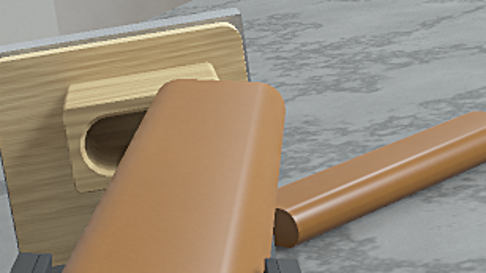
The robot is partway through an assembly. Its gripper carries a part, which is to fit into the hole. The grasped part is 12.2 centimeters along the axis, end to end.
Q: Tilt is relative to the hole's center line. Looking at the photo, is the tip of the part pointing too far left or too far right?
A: It's pointing too far right.
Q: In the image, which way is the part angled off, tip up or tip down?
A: Tip up
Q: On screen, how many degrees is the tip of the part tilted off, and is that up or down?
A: 3°, up
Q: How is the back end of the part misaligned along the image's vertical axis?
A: Tilted down
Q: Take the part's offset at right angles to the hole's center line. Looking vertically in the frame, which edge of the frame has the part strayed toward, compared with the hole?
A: The top edge
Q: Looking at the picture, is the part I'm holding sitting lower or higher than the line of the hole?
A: higher
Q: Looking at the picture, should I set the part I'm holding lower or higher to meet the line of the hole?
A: lower
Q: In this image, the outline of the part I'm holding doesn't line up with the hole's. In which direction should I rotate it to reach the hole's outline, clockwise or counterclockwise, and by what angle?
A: Counterclockwise, 10°.
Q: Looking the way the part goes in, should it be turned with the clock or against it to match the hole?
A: Against it
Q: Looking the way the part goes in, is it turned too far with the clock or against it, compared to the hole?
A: With it
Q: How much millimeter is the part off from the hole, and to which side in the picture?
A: 16.1 mm to the right
